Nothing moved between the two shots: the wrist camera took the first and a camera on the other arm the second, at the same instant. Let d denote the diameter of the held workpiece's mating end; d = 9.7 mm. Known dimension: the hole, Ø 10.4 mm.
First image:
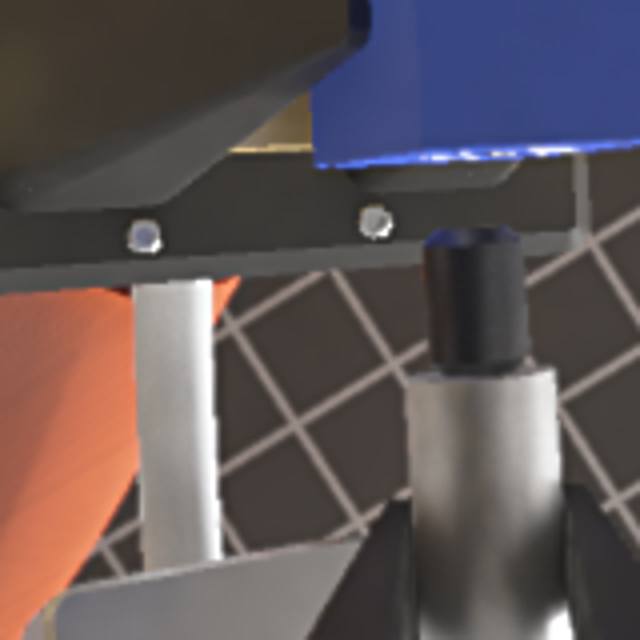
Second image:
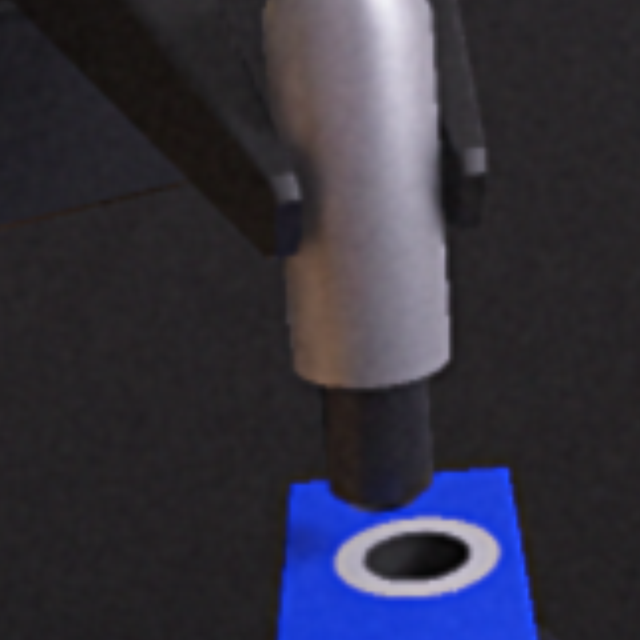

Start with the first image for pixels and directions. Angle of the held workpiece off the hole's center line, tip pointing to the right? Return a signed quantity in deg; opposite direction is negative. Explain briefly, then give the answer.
Tip at x=471, y=228
30 mm back along its center line: x=489, y=540
If it were straight, that would be at x=489, y=540
The difference has a component of 0.0 px to the left
At about 10.55 px/mm, that's 0.0 / 10.55 = 0.0 mm
Its back end leans asin(0.0 / 30) = 0° that way
Final answer: 0
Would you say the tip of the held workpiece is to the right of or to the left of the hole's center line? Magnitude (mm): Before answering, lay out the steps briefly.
Tip at x=471, y=228, hole at x=499, y=153
Gap along the axis ≈ 7.0 mm
Pushed straight in, it lands at x=467, y=155
Its miss has a component of 32.5 px to the left
Scale that way ≈ 10.5 px/mm
Offset = 32.5 / 10.5 = 3.1 mm
Final answer: left, 3.1 mm
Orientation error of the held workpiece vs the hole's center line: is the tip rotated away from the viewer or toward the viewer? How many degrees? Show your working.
If it were straight, the held workpiece would be seen about 91° from end-on
It's seen about 91° from end-on
Its back end leans 91 - 91 = 0°
Final answer: 0°
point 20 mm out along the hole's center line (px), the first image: x=511, y=361
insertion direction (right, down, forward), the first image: [-0.06, -1.00, 0.01]
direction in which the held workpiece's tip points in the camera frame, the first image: [-0.06, -1.00, 0.01]
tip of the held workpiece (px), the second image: x=381, y=496
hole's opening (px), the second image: x=417, y=556
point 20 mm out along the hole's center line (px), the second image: x=404, y=360
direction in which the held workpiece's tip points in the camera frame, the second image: [0.02, 0.94, 0.35]
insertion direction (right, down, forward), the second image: [0.02, 0.94, 0.35]
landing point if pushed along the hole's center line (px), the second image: x=386, y=563
